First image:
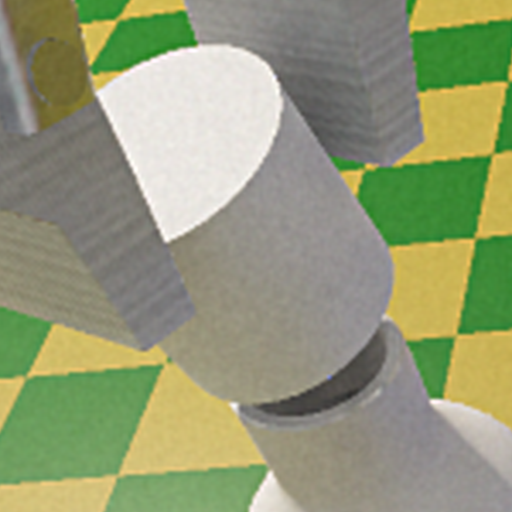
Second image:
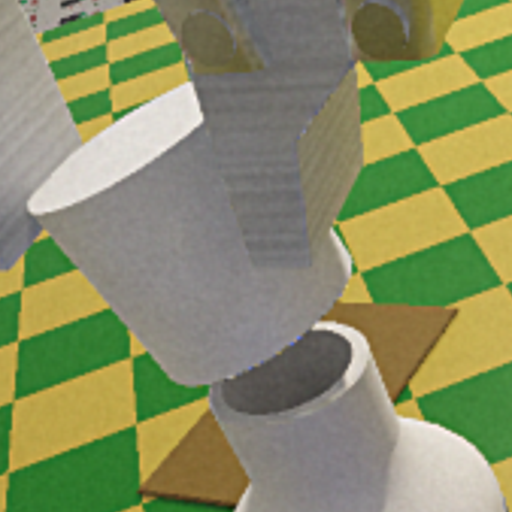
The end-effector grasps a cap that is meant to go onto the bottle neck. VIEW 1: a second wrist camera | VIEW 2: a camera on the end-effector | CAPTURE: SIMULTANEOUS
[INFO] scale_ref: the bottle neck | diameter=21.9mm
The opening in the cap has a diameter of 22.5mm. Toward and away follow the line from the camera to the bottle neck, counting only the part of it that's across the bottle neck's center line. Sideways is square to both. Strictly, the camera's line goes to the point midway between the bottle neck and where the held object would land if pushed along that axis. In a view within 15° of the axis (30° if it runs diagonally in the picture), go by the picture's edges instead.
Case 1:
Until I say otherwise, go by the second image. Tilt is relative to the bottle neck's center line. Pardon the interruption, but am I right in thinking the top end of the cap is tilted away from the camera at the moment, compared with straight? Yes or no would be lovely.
Yes
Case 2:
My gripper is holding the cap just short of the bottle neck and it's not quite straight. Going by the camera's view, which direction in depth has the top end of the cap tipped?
Away from the camera
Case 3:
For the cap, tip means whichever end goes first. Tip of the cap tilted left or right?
Right
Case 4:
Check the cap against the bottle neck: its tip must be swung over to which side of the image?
Left
